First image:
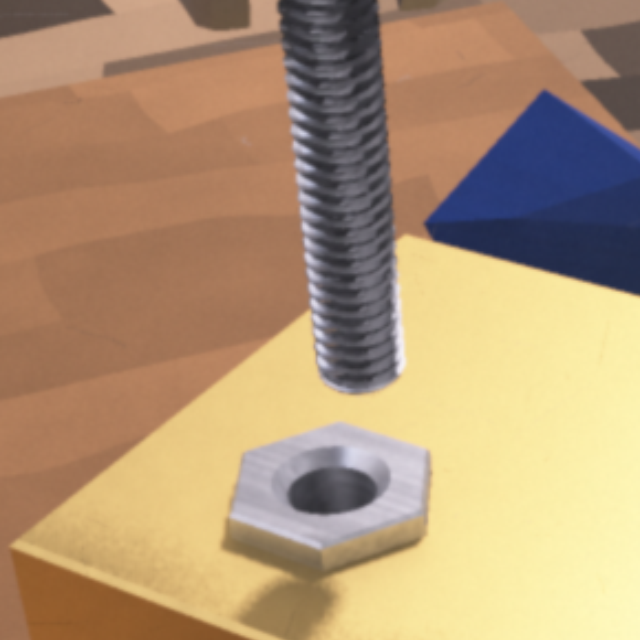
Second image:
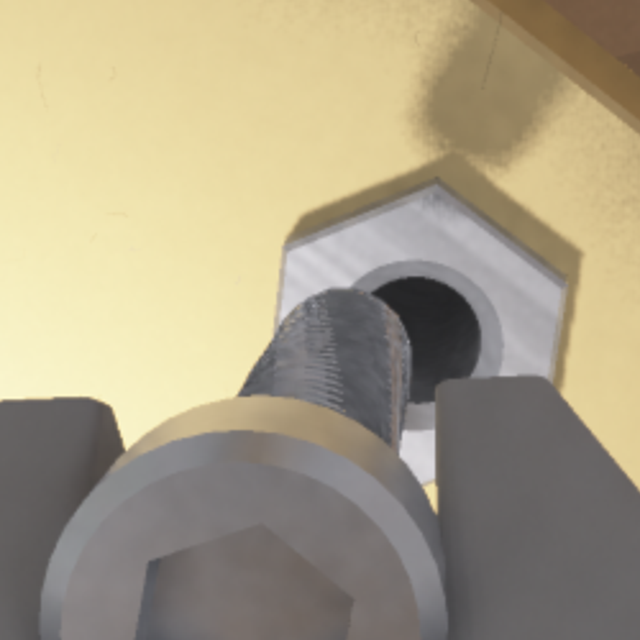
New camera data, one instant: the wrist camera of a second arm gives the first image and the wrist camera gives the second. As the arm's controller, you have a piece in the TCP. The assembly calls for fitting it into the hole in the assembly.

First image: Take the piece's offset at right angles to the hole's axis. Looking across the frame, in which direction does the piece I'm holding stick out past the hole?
To the right.
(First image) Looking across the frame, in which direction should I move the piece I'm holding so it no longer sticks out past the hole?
To the left.
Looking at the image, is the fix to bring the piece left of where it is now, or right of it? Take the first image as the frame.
The fix is to bring it left.
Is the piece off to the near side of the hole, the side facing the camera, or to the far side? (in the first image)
near
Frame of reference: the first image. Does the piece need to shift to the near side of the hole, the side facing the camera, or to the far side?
far
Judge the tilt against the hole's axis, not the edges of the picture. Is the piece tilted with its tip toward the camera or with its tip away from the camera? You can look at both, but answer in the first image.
It's tilted 6° with its tip away from the camera.
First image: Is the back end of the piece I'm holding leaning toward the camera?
Yes.
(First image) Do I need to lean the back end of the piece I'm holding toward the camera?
No.
